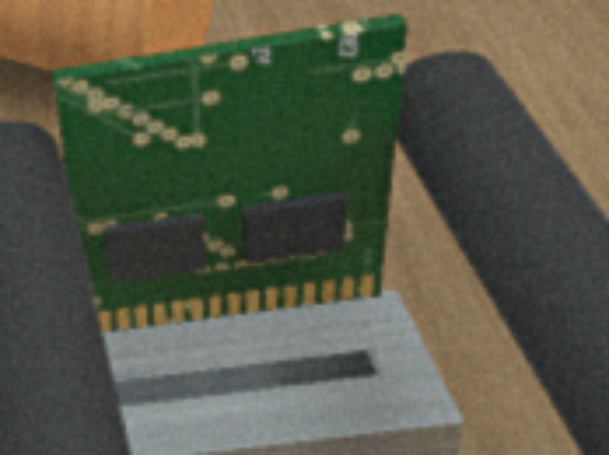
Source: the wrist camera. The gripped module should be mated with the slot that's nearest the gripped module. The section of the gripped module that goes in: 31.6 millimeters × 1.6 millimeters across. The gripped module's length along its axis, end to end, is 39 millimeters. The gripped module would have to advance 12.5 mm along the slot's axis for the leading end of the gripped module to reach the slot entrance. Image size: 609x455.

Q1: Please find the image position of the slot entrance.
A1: (225, 377)
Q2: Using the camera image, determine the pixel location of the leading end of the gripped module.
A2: (230, 311)
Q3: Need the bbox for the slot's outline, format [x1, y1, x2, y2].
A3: [80, 346, 378, 407]
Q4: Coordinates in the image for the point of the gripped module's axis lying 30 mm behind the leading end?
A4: (226, 115)
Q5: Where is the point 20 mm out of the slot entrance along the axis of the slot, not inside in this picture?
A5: (223, 267)
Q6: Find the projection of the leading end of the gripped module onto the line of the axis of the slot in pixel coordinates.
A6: (224, 310)
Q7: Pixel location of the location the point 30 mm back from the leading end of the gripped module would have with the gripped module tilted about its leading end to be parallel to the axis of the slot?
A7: (226, 115)
